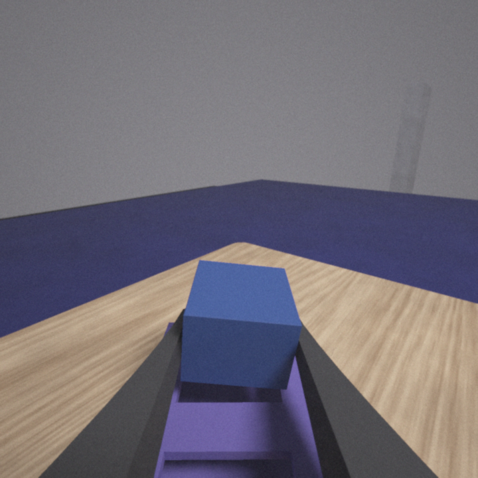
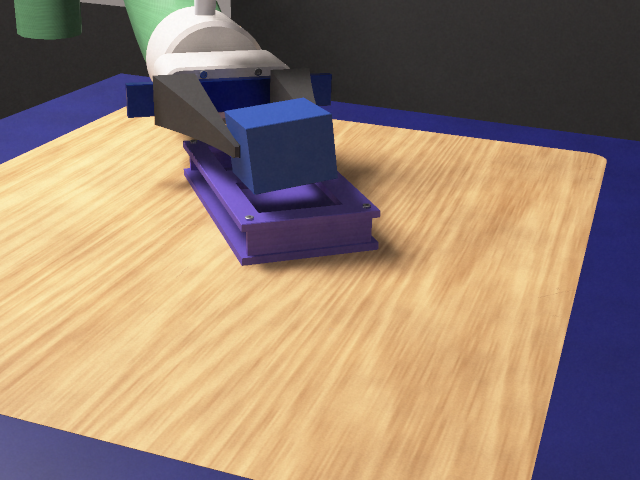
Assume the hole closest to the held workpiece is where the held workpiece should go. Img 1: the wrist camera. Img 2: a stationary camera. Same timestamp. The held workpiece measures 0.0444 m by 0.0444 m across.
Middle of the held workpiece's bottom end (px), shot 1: (234,346)
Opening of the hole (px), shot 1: (230,363)
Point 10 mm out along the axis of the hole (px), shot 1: (230,346)
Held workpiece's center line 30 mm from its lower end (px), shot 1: (241,295)
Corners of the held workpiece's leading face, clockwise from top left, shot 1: (195,313), (274,321), (286,390), (180,381)
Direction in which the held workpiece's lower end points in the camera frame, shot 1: [-0.11, 0.92, 0.38]
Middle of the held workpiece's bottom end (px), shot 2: (283,175)
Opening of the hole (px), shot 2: (287,193)
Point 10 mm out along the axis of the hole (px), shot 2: (288,175)
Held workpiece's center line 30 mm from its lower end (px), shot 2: (277,119)
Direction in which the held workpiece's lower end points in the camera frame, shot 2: [0.09, 0.92, 0.38]
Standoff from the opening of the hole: 10.1 mm
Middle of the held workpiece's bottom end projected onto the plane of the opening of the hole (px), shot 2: (283,193)
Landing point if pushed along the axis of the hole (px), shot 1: (234,363)

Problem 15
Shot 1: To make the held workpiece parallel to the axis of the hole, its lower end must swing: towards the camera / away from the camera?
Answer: Towards

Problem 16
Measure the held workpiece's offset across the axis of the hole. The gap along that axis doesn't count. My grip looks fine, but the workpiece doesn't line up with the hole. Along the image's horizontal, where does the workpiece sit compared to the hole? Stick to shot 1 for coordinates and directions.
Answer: To the right of it.

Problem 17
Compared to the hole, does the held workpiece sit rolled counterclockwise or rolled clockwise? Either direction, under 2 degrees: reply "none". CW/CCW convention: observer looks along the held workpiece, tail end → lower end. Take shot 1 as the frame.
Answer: none

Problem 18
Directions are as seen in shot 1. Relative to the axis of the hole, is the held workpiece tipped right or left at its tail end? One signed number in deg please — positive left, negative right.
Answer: -6.1

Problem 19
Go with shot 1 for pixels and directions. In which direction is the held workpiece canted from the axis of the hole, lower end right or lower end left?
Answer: Left

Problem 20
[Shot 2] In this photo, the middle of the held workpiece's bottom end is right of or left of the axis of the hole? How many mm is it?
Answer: Left, 2.2 mm

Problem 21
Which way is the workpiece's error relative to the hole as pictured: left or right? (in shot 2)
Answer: Left
